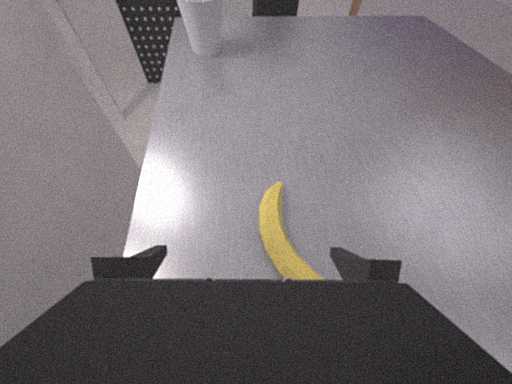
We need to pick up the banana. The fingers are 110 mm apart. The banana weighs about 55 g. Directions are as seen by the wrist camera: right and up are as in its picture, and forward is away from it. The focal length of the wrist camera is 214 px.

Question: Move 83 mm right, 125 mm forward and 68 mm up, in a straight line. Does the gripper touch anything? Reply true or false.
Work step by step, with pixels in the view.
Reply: Path of the gripper's tip: [249, 250] to [318, 168]
Height above the table: 82 mm to 19 mm
Nothing is in the way.
Answer: false
